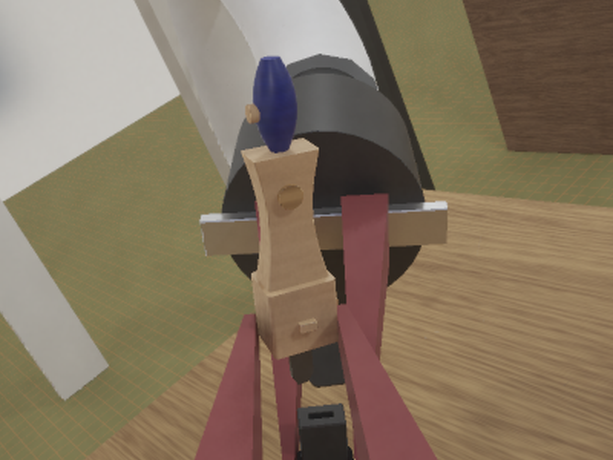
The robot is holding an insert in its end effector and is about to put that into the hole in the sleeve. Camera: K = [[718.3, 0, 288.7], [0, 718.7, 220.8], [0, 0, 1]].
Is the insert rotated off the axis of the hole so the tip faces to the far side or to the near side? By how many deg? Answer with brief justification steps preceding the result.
Tip at [302, 382]
50 mm back along its center line: [284, 199]
If it were straight, that would be at [284, 203]
The difference has a component of 4.3 px to the far side
At about 1.88 px/mm, that's 4.3 / 1.88 = 2.3 mm
Its back end leans asin(2.3 / 50) = 3° that way, so its tip points to the near side
So: 3 degrees to the near side
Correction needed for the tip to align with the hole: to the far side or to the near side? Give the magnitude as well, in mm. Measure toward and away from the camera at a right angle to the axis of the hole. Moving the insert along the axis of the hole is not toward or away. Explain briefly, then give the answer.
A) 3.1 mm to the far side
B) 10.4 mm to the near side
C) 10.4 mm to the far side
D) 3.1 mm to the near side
Tip at [302, 382], hole at [321, 414]
Gap along the axis ≈ 8.3 mm
Pushed straight in, it lands at [305, 408]
Its miss has a component of 8.2 px to the far side
Scale that way ≈ 2.67 px/mm
Offset = 8.2 / 2.67 = 3.1 mm
So: D
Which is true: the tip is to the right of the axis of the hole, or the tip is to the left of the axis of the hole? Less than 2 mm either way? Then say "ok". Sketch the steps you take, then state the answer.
Tip at [302, 382], hole at [321, 414]
Gap along the axis ≈ 8.3 mm
Pushed straight in, it lands at [305, 408]
Its miss has a component of 14.9 px left
Scale that way ≈ 3.92 px/mm
Offset = 14.9 / 3.92 = 3.8 mm
So: left
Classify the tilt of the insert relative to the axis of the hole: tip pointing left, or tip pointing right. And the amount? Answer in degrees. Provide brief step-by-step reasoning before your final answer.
Tip at [302, 382]
50 mm back along its center line: [284, 199]
If it were straight, that would be at [284, 203]
The difference has a component of 0.1 px left
At about 4.49 px/mm, that's 0.1 / 4.49 = 0.0 mm
Its back end leans asin(0.0 / 50) = 0° that way
So: 0 degrees
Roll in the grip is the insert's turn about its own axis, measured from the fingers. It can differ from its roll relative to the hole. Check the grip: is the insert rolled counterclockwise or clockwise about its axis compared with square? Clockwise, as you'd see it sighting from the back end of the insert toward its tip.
counterclockwise
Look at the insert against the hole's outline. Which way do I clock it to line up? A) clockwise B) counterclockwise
A
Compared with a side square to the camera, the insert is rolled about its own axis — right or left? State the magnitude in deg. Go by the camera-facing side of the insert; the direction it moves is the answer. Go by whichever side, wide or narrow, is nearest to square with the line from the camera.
19 degrees right
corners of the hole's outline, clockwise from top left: [308, 413], [332, 410], [333, 416], [309, 418]
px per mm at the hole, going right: 3.9
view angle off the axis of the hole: 48 degrees
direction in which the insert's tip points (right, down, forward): [0.09, 0.91, 0.40]
